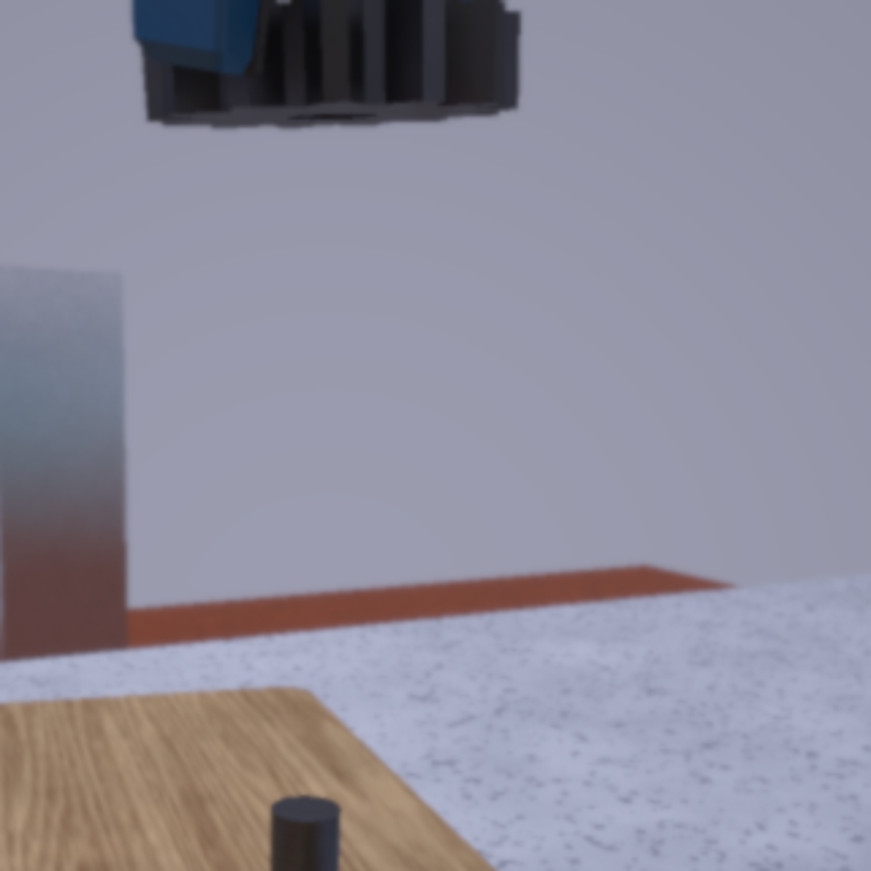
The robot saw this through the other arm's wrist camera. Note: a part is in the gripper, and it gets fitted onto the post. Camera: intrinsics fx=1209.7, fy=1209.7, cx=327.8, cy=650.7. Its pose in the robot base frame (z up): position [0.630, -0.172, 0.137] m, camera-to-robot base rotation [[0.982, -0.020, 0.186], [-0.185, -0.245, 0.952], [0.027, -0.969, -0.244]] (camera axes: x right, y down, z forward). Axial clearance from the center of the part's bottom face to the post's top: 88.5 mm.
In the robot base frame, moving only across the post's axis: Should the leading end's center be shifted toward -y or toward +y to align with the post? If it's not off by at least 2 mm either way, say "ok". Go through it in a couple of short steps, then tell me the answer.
Move to the right ≈ -1.2 mm, along [0.98, -0.18, 0.00]
Move further from the camera ≈ 2.5 mm, along [0.18, 0.98, 0.00]
y: -1.2 × -0.18 + 2.5 × 0.98 = 2.7 mm
Answer: +y

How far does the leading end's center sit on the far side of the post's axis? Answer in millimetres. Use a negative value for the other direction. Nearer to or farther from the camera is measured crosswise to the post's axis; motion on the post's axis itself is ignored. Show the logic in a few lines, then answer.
Leading end at [332, 116], post at [306, 808]
Gap along the axis ≈ 88.5 mm
Pushed straight on, it lands at [314, 815]
Its miss has a component of 6.8 px nearer to the camera
Scale that way ≈ 2.71 px/mm
Offset = 6.8 / 2.71 = 2.5 mm
Answer: -2.5

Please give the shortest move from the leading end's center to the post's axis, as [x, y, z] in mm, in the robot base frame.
[-0.7, 2.7, 0.0]

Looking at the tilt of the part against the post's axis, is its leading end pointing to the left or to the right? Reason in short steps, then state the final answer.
Leading end at [332, 116]
10 mm back along its center line: [329, 22]
If it were straight, that would be at [334, 24]
The difference has a component of 5.0 px to the left
At about 8.61 px/mm, that's 5.0 / 8.61 = 0.6 mm
Its upper end leans asin(0.6 / 10) = 3° that way, so its leading end points to the right
Answer: Right

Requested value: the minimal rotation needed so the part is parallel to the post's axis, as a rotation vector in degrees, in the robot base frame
[-6, 4, 0]

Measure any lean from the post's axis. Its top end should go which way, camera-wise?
Away from the camera.

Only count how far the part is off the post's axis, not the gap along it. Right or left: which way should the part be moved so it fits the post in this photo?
left

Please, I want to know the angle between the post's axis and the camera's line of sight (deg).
68
